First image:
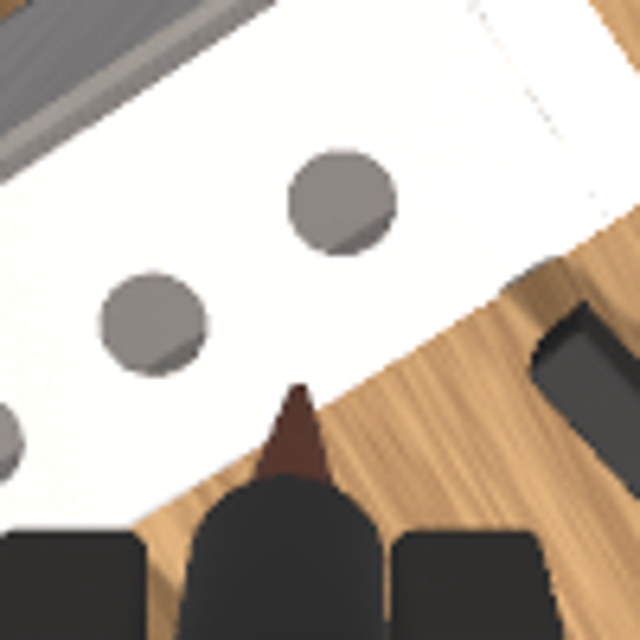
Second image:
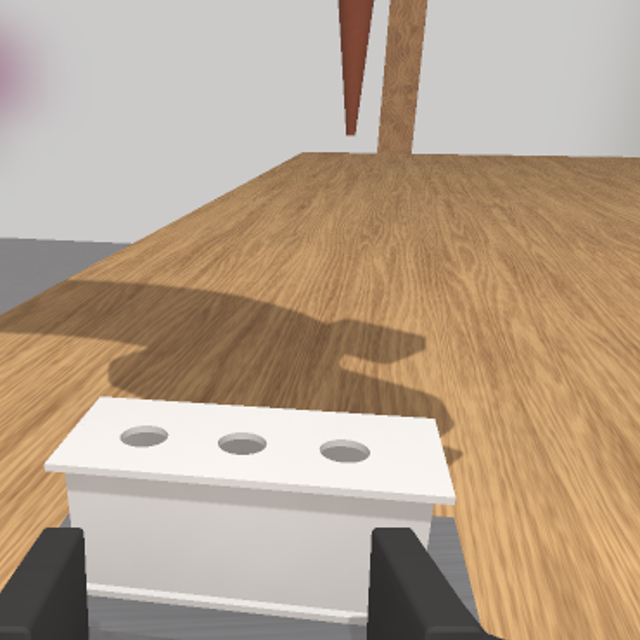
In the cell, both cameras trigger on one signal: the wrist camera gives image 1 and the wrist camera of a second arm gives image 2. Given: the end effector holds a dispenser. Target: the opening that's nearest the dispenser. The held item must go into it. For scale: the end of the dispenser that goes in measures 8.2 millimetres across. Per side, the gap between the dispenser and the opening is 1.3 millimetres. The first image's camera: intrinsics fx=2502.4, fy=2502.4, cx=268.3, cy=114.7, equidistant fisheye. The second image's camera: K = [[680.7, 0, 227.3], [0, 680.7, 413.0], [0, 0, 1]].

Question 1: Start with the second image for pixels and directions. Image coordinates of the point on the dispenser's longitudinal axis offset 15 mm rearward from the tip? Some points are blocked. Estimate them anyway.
(354, 42)

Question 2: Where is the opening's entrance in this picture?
(344, 450)

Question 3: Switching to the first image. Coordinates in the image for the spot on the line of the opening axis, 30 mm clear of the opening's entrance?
(351, 287)

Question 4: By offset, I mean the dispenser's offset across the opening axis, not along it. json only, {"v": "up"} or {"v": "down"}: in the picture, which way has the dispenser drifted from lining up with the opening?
{"v": "up"}

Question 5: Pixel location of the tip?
(298, 393)

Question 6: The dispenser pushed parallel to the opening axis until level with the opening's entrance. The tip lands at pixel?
(291, 190)

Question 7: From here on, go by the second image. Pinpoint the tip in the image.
(350, 135)

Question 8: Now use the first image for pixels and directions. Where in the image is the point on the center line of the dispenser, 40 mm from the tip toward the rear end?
(283, 615)

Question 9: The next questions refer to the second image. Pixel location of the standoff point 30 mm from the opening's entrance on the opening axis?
(355, 316)

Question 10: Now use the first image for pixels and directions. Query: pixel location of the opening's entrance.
(341, 203)

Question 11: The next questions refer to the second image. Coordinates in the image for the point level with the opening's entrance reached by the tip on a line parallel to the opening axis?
(329, 441)

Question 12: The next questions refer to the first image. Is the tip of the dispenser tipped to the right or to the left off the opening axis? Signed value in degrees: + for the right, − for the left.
2

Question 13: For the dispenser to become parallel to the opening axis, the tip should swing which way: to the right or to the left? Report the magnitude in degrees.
Left, 2°

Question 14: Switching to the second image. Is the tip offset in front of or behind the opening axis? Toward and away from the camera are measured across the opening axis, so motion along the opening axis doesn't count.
Behind

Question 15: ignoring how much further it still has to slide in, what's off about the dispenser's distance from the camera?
it's too far
